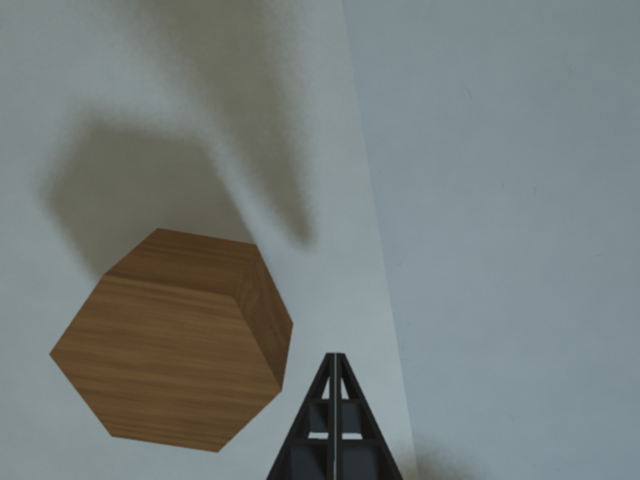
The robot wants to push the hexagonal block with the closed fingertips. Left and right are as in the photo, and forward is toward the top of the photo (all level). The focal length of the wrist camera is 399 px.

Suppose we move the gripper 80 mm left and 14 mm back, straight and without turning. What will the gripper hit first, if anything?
The hexagonal block
